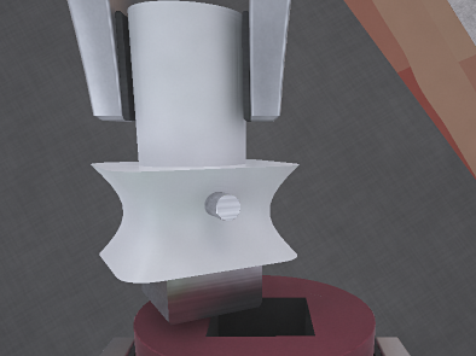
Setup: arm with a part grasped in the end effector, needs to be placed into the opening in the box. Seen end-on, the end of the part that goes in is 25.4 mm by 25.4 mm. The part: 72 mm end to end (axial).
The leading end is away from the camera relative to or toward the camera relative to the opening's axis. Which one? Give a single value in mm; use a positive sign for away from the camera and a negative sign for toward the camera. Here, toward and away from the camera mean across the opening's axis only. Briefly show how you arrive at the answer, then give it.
Leading end at (199, 300), opening at (261, 314)
Gap along the axis ≈ 2.9 mm
Pushed straight in, it lands at (200, 310)
Its miss has a component of 6.5 px away from the camera
Scale that way ≈ 1.4 px/mm
Offset = 6.5 / 1.4 = 4.6 mm
Answer: 4.6
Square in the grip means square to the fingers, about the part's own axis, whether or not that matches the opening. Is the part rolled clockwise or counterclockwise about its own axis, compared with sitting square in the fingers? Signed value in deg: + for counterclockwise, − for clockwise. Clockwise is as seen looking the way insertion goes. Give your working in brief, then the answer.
Across its leading end, its midline runs from (157, 308) to (239, 293)
Square in the fingers, that would run from (156, 300) to (243, 300)
So it's rolled about 29° counterclockwise
Answer: 29
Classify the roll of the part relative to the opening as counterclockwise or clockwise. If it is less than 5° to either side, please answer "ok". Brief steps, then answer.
Across its leading end, its midline runs from (157, 308) to (239, 293)
Matched to the opening, that would run from (156, 300) to (243, 300)
So it's rolled about 29° counterclockwise
Answer: counterclockwise
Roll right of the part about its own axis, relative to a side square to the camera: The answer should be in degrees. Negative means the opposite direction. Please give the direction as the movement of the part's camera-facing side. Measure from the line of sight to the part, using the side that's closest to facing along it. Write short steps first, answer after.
Across its leading end, its midline runs from (157, 308) to (239, 293)
Square to the camera, that would run from (155, 303) to (243, 298)
So it's rolled about 20° right
Answer: 20
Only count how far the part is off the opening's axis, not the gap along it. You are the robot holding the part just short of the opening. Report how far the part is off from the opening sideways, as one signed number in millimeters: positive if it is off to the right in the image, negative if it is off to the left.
-16.7 mm
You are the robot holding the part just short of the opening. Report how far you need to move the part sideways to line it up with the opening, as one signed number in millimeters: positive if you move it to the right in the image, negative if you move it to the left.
+16.7 mm
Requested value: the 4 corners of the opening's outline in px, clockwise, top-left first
(217, 297), (305, 297), (315, 336), (205, 336)
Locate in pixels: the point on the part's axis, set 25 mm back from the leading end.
(196, 211)
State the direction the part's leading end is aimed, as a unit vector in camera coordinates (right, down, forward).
[0.00, 0.97, 0.26]
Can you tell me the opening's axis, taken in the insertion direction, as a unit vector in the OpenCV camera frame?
[0.00, 0.97, 0.26]
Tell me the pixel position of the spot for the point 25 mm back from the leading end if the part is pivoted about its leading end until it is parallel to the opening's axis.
(196, 211)
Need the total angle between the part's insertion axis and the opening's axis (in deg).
0°
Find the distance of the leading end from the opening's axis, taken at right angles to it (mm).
17.3 mm
